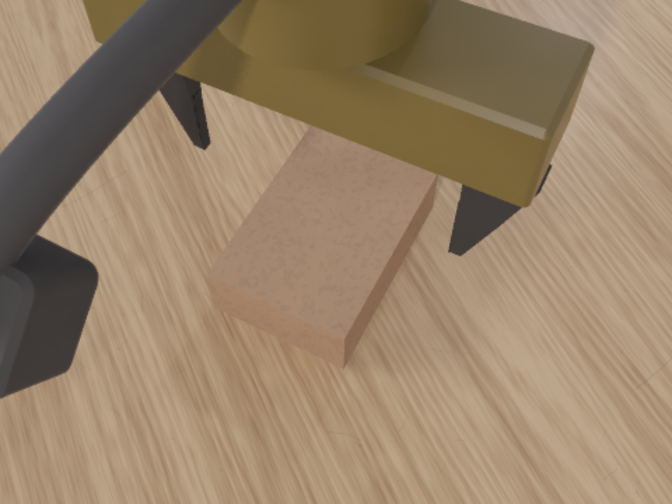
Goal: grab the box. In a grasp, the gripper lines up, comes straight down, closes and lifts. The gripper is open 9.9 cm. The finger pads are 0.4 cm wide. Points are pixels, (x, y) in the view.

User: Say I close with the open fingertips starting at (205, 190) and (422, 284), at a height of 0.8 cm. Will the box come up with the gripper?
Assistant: Yes.
